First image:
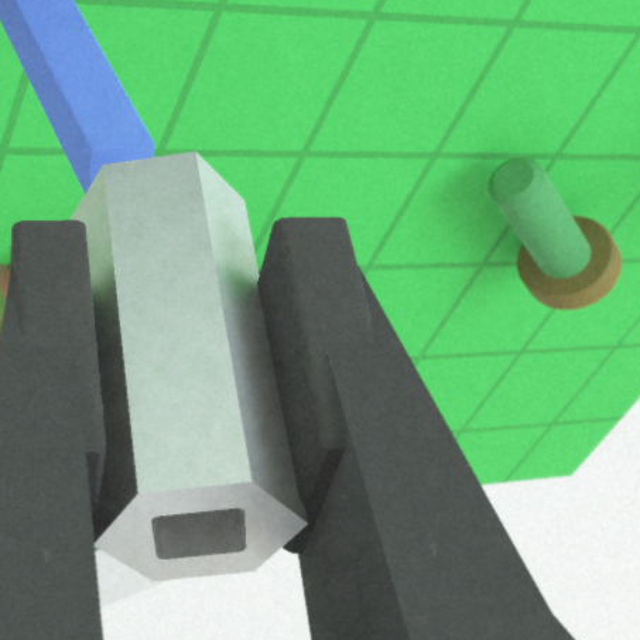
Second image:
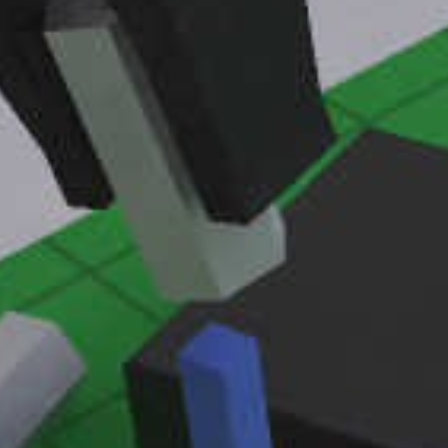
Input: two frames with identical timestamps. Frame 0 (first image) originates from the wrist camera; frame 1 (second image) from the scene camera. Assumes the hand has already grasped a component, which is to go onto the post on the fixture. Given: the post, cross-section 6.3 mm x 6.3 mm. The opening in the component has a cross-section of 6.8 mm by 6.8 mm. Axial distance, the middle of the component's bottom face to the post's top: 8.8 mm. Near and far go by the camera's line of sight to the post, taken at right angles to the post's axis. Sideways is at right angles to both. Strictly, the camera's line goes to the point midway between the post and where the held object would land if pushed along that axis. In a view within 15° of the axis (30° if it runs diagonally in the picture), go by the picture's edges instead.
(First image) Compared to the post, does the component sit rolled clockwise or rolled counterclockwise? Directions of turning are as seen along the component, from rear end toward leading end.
counterclockwise
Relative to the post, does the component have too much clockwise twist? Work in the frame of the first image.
No.
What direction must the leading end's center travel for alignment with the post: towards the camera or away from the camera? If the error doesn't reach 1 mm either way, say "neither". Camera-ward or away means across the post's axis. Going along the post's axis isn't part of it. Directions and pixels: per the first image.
away
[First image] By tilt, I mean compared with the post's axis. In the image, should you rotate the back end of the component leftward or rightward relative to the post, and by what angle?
Rightward, 15°
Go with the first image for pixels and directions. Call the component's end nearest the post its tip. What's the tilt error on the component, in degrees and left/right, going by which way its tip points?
15° right
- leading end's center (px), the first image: (154, 209)
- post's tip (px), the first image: (120, 172)
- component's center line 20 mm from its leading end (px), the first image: (179, 392)
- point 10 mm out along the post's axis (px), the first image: (158, 243)
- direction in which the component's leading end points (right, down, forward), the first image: [-0.02, -0.78, 0.62]
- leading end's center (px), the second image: (224, 263)
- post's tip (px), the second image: (216, 346)
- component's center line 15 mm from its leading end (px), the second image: (173, 144)
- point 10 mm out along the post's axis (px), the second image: (205, 271)
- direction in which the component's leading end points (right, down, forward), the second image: [0.32, 0.82, 0.47]
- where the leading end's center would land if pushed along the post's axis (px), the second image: (233, 329)
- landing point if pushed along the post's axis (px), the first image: (121, 147)
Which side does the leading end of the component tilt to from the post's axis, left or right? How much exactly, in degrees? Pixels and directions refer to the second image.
13° right
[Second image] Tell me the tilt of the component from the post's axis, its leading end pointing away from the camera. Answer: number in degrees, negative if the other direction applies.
-8
